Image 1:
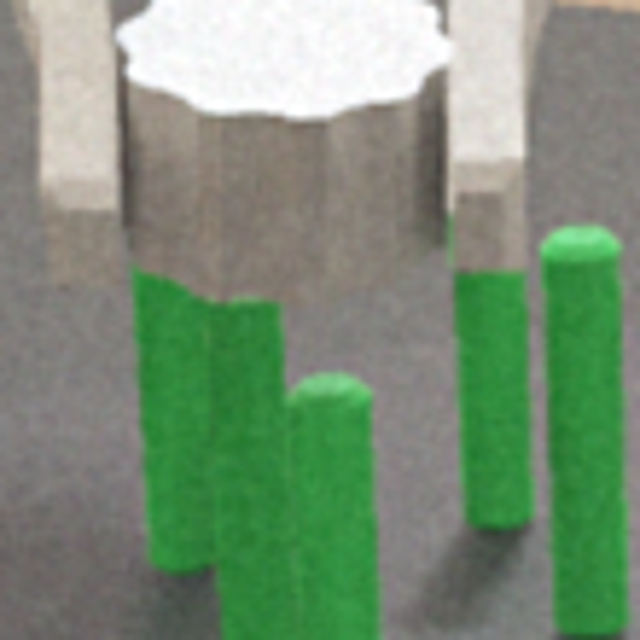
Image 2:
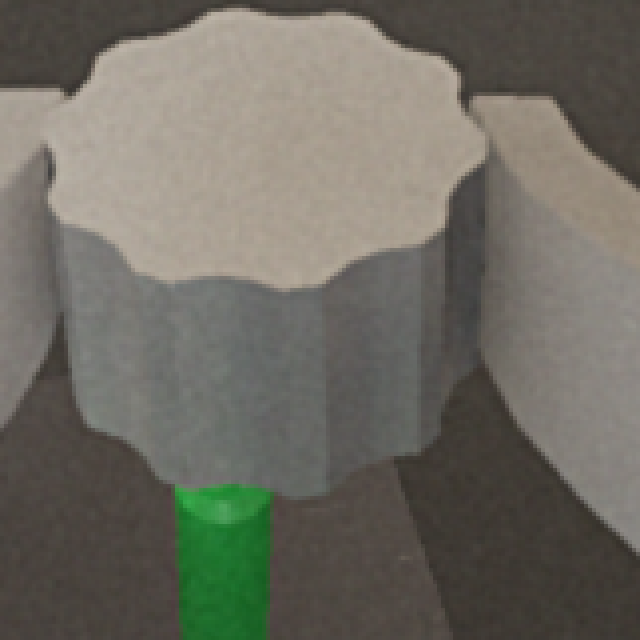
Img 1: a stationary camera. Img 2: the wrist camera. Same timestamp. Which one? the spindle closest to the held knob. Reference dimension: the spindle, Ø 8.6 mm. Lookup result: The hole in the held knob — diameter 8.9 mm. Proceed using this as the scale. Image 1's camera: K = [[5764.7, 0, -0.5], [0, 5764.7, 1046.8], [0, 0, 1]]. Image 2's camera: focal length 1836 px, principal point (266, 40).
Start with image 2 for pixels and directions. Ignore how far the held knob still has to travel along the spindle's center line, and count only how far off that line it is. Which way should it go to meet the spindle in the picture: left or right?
Left
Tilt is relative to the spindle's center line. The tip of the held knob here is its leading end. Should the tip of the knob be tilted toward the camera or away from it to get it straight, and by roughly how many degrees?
Away from the camera, 10°
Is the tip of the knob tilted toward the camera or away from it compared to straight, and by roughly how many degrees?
Toward the camera, 10°
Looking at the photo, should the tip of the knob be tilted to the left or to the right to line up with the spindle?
To the left.
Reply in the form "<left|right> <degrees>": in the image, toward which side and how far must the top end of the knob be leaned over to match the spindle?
right 3
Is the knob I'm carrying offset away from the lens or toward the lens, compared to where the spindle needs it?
It's offset away from the lens.
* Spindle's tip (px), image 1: (328, 384)
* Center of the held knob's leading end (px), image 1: (282, 231)
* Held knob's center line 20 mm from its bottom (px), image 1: (284, 49)
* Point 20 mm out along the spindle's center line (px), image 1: (319, 195)
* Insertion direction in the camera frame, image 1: [0.07, 0.91, 0.42]
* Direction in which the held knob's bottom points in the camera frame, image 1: [0.02, 0.82, 0.57]
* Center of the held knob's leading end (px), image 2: (272, 338)
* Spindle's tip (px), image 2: (224, 470)
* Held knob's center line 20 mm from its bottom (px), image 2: (261, 142)
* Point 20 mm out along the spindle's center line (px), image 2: (224, 332)
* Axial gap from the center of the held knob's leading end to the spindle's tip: 17 mm
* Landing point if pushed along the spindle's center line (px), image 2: (268, 453)
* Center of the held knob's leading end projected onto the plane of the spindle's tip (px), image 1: (291, 391)
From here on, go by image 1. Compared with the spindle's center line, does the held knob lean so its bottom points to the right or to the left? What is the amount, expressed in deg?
Left, 3 deg
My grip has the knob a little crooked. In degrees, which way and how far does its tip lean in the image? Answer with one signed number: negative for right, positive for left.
3°
